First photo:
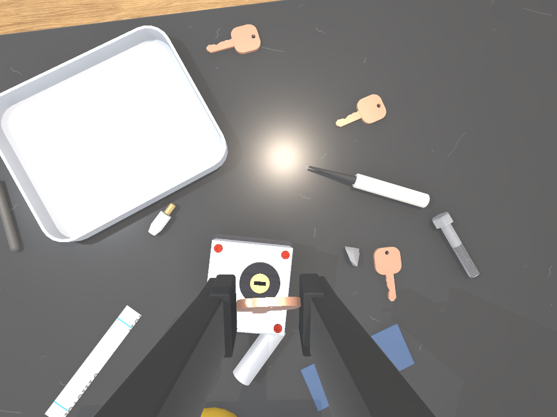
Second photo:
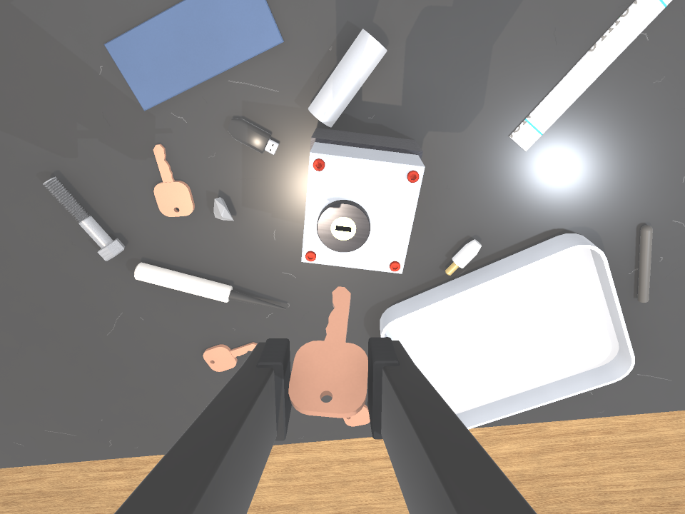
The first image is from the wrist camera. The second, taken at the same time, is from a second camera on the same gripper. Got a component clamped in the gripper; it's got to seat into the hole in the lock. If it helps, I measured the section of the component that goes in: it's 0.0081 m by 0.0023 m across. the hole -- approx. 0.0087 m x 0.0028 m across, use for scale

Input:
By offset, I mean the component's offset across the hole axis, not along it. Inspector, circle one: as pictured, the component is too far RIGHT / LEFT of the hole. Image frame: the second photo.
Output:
Right
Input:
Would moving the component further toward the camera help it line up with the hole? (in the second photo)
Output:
No
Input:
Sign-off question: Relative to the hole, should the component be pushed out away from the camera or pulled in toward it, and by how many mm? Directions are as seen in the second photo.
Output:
Out away from the camera, 2 mm
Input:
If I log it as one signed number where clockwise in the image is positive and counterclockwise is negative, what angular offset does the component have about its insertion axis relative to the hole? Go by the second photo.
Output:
-7°
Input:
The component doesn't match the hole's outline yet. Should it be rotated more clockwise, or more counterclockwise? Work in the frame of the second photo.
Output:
It should be rotated more clockwise.
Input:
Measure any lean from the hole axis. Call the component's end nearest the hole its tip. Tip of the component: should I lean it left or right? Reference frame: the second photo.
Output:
Left.
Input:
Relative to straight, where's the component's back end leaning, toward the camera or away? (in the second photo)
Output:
It's leaning away from the camera.
